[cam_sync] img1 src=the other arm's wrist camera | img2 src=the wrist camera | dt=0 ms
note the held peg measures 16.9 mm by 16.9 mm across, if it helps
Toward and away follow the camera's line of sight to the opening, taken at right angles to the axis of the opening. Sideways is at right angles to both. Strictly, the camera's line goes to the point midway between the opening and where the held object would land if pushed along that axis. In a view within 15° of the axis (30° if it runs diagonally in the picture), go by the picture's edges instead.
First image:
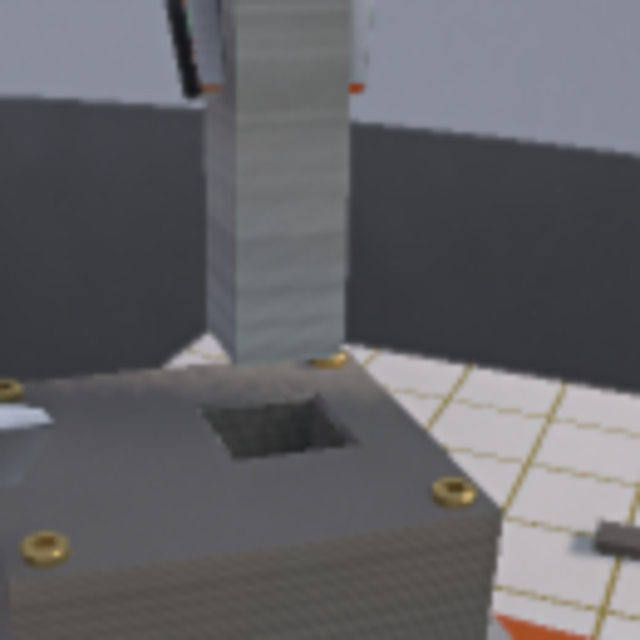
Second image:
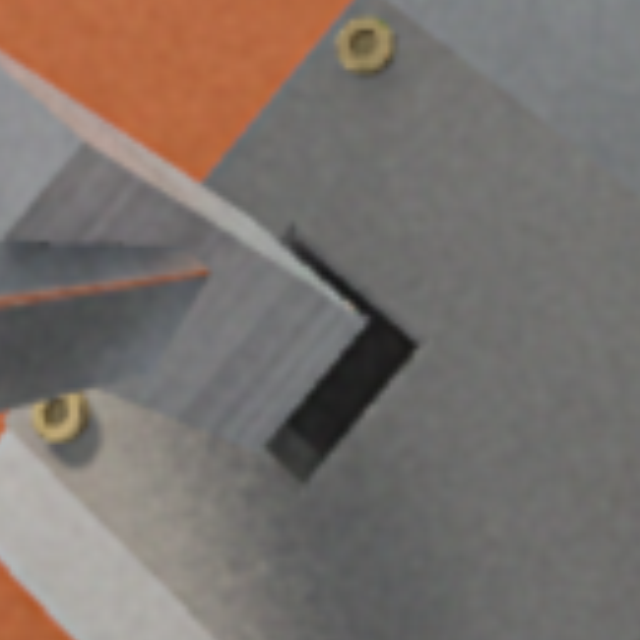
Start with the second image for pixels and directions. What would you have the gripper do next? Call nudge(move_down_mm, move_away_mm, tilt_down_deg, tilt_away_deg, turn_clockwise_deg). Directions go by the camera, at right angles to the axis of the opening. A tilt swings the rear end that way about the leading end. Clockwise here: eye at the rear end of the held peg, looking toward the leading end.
nudge(0.2, 1.1, 0, 0, 0)
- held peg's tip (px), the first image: (273, 342)
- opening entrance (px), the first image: (276, 424)
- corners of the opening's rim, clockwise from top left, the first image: (203, 406), (313, 394), (353, 442), (235, 457)
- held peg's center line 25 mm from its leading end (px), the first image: (274, 186)
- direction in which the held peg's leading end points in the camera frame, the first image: [0.03, 0.92, 0.40]
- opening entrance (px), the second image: (296, 357)
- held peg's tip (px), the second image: (255, 333)
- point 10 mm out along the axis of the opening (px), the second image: (261, 339)
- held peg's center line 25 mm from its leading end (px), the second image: (150, 278)
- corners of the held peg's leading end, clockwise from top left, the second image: (252, 219), (367, 320), (258, 451), (146, 346)
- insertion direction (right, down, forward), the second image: [0.33, 0.25, 0.91]
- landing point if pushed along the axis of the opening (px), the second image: (306, 360)
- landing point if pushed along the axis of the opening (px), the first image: (271, 426)
